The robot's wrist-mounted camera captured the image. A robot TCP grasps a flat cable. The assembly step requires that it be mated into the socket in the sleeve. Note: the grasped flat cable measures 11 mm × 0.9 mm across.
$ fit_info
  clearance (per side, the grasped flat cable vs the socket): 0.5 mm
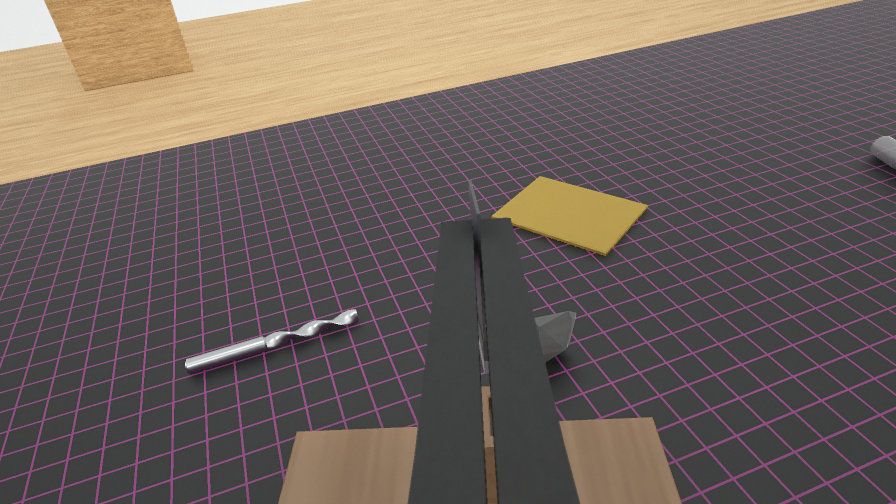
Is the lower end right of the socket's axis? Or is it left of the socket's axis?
left

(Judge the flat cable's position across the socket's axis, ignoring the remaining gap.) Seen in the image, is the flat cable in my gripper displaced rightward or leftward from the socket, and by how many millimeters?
Leftward, 1.6 mm

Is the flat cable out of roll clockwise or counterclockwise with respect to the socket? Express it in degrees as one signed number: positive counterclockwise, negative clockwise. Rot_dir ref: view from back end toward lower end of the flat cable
+6.2

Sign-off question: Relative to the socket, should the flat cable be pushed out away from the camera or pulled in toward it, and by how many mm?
Out away from the camera, 4.9 mm

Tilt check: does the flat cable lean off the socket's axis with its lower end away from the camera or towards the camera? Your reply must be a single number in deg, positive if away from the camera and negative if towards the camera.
+2.4

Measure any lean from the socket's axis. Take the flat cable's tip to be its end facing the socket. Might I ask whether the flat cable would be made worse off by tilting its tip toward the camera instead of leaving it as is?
No

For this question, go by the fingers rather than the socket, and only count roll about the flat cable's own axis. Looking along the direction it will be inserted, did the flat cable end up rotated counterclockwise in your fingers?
Yes

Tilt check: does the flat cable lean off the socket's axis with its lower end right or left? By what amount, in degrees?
left, 0.2°
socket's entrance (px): (493, 415)
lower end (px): (482, 354)
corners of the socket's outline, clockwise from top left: (488, 396), (495, 396), (498, 434), (490, 435)
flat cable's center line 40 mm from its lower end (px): (474, 200)
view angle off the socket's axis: 38.7°
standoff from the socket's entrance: 26.6 mm
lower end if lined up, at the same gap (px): (489, 338)
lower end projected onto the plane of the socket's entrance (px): (487, 431)
